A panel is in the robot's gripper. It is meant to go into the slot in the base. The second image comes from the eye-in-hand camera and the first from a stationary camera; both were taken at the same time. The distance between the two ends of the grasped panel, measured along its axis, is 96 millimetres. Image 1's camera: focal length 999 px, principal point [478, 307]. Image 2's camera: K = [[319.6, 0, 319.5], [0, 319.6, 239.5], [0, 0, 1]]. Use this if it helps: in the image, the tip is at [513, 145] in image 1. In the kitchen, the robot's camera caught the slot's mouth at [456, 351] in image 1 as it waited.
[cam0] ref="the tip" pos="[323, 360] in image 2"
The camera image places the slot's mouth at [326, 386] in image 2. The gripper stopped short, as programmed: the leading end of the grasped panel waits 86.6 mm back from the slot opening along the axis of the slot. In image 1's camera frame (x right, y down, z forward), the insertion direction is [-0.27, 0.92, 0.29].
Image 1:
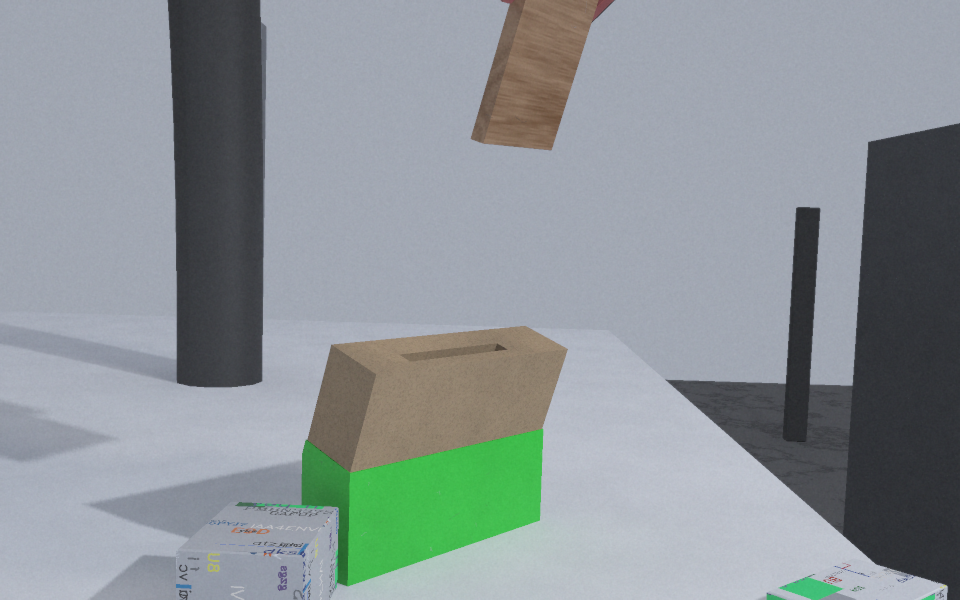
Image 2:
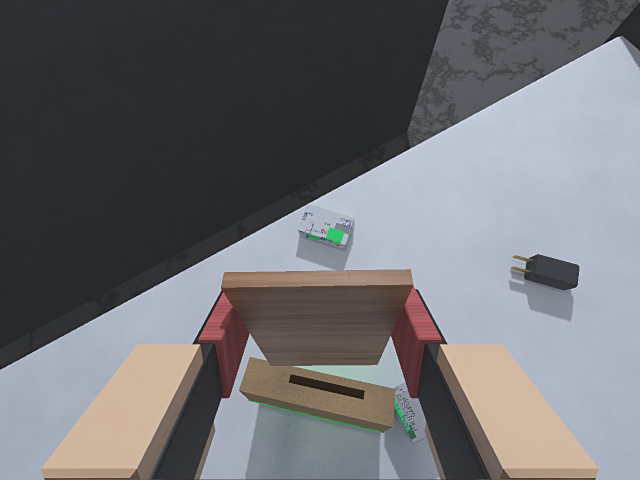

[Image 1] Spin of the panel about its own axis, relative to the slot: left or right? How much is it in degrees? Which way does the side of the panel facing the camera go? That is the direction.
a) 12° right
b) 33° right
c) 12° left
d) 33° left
a

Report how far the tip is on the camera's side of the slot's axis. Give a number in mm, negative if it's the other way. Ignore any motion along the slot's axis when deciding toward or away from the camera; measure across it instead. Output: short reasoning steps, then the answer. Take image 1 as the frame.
Tip at [513, 145], slot at [456, 351]
Gap along the axis ≈ 86.6 mm
Pushed straight in, it lands at [454, 348]
Its miss has a component of 2.9 px farther from the camera
Scale that way ≈ 0.81 px/mm
Offset = 2.9 / 0.81 = 3.6 mm
Answer: -3.6

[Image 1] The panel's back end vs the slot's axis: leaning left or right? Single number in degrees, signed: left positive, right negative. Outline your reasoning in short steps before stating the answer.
Tip at [513, 145]
50 mm back along its center line: [552, 16]
If it were straight, that would be at [551, 15]
The difference has a component of 1.6 px right
At about 2.68 px/mm, that's 1.6 / 2.68 = 0.6 mm
Its back end leans asin(0.6 / 50) = 1° that way, so its tip points left
Answer: -1

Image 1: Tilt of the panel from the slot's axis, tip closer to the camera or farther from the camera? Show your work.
If it were straight, the panel would be seen about 83° from end-on
It's seen about 84° from end-on
Its back end leans 84 - 83 = 1° farther from the camera, so its tip points closer to the camera
Answer: Closer

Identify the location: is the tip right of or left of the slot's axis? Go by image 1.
Left

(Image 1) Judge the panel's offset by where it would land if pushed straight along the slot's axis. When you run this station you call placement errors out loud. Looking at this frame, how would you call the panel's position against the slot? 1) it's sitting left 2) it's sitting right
1
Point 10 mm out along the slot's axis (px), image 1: [462, 329]
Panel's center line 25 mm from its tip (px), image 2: [322, 347]
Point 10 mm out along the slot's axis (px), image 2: [326, 383]
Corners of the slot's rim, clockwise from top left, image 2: [290, 374], [364, 390], [363, 399], [288, 382]
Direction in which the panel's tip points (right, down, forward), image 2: [0.03, 0.57, 0.82]
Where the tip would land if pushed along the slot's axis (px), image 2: [322, 390]
